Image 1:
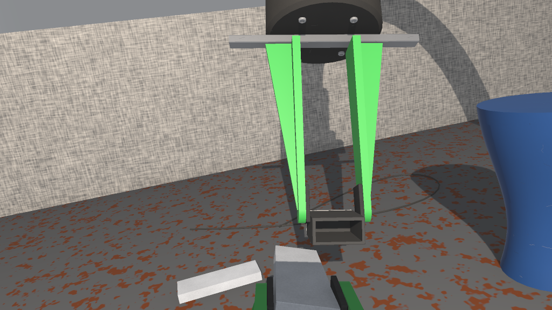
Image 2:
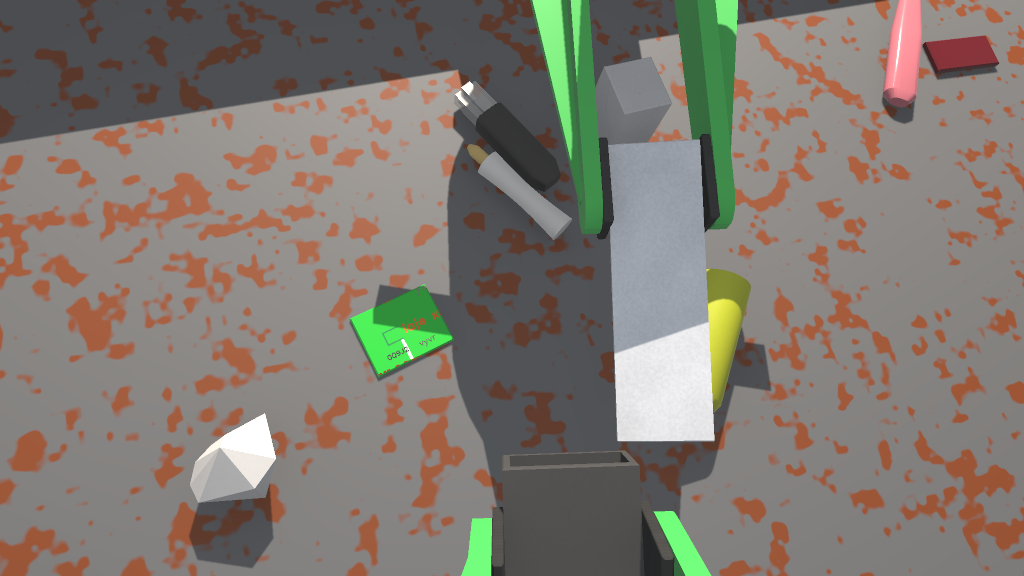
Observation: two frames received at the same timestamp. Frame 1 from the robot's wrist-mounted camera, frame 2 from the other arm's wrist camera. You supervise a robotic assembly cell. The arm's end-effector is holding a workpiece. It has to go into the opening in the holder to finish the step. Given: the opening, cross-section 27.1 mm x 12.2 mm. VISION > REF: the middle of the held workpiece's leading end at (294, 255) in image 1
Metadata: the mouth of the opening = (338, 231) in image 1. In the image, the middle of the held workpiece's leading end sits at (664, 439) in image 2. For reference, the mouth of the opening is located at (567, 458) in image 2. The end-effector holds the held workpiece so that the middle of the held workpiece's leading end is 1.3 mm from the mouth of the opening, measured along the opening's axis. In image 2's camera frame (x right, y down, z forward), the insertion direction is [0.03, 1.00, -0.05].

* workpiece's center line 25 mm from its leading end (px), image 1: (297, 269)
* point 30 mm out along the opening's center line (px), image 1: (350, 242)
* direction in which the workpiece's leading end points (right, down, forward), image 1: [-0.01, -0.02, 1.00]
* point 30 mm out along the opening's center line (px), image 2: (562, 331)
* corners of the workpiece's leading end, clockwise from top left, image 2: (616, 437), (708, 437), (714, 441), (617, 442)
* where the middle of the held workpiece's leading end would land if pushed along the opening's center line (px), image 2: (664, 444)
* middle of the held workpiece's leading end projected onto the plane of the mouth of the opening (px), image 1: (294, 254)
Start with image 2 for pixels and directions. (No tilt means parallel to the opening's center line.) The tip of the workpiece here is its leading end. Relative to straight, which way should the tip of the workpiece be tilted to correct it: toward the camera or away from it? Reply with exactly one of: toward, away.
away
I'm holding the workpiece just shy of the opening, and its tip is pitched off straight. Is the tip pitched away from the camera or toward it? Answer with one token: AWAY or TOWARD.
TOWARD
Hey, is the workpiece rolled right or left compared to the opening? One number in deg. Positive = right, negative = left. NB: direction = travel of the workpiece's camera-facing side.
-8
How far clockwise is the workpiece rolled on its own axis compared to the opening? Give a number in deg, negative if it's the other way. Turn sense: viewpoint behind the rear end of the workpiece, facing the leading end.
8
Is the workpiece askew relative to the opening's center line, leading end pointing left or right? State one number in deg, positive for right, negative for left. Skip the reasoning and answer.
0
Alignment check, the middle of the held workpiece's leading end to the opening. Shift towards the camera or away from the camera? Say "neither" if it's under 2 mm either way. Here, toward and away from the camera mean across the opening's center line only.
towards
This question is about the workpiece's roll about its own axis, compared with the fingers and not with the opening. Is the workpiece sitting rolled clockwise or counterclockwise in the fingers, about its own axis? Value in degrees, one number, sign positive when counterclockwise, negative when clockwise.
-8
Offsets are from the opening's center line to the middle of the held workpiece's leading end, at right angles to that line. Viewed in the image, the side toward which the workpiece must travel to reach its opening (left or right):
Left
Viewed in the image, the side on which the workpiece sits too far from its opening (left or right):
Right
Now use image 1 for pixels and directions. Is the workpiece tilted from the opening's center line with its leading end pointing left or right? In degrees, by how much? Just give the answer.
1 degree right
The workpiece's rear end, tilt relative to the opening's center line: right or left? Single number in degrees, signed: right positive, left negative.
-1
